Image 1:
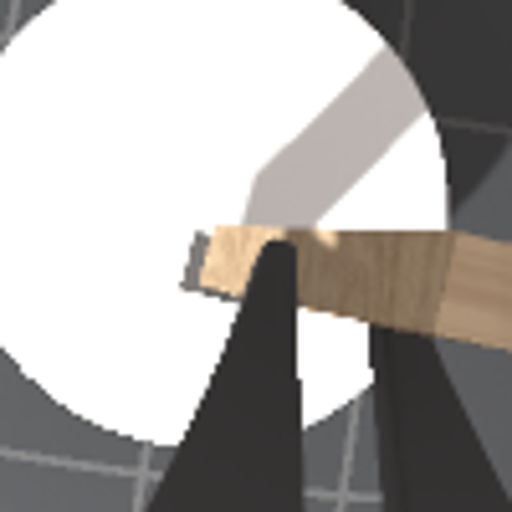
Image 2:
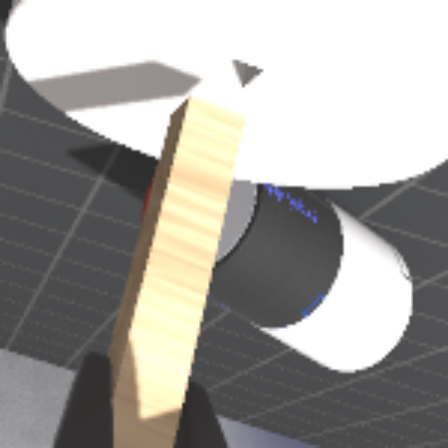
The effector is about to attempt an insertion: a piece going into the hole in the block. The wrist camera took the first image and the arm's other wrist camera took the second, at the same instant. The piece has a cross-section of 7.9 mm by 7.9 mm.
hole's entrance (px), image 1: (217, 267)
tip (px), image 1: (236, 262)
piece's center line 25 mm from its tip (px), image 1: (299, 271)
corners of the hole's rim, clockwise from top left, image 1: (195, 228), (256, 244), (239, 305), (178, 289)
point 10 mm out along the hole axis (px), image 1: (235, 268)
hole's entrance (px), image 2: (224, 69)
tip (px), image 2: (208, 114)
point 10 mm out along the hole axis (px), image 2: (210, 138)
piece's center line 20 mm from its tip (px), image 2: (172, 262)
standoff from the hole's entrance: 6.5 mm
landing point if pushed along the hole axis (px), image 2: (217, 70)
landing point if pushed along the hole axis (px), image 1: (224, 261)

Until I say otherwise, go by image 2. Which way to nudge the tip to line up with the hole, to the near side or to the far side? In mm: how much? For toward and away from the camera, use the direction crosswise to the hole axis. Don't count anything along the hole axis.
0.7 mm to the near side

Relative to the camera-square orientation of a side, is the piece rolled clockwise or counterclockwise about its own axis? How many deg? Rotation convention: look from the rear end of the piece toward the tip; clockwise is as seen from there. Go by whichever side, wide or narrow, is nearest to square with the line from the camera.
15 degrees clockwise

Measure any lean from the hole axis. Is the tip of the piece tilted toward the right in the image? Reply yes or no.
yes

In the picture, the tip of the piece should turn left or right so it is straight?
left

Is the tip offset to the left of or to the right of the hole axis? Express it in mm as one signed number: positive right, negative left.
-1.0

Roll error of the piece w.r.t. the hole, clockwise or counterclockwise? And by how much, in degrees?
0 degrees

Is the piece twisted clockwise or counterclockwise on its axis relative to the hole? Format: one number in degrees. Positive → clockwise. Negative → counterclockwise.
0

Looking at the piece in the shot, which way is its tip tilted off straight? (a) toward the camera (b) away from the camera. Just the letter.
b

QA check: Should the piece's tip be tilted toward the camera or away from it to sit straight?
The tip should be tilted 2° toward the camera.
